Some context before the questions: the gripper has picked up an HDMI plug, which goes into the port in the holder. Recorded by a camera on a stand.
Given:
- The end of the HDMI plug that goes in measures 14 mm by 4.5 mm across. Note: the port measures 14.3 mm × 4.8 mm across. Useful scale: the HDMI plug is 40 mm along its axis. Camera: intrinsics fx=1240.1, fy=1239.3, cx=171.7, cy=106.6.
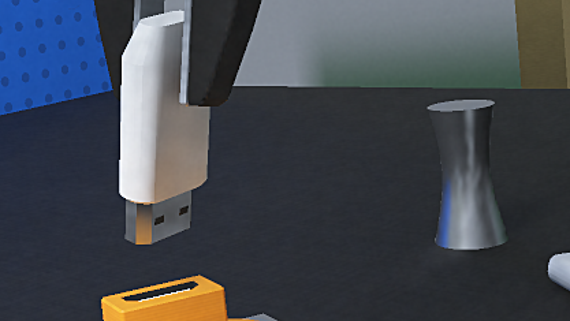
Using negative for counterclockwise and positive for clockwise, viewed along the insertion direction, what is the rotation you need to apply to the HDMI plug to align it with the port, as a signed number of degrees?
+21°
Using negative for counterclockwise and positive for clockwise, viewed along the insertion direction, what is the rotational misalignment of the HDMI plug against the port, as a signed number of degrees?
-21°
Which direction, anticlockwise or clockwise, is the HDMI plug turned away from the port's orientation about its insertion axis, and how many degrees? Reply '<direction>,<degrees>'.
anticlockwise,21
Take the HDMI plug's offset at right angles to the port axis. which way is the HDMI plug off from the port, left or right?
right
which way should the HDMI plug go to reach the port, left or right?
left
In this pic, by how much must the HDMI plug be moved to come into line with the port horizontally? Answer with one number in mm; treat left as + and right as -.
+1 mm
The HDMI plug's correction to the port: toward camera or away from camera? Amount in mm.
Toward camera, 3 mm.
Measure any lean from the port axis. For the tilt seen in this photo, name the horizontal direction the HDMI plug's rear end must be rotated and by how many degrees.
Left, 8°
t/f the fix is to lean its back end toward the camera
false
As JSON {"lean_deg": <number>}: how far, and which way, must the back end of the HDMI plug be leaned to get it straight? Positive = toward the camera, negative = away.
{"lean_deg": -13}
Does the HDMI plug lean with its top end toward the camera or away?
toward
